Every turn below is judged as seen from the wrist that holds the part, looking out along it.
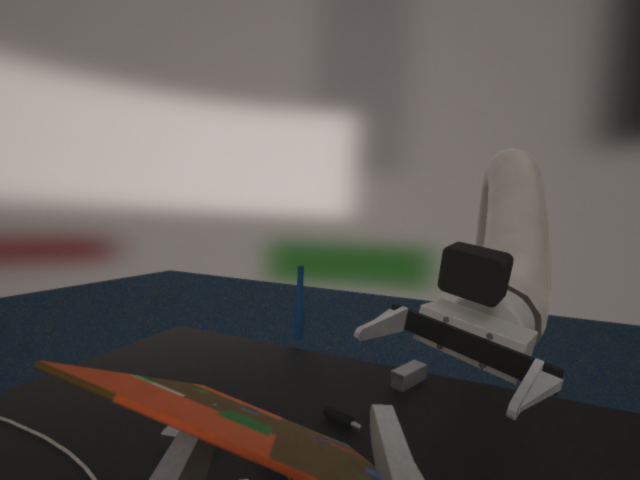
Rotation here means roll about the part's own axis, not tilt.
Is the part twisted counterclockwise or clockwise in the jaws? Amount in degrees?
19.7° clockwise
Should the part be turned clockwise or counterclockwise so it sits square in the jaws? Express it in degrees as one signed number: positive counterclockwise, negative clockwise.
19.7
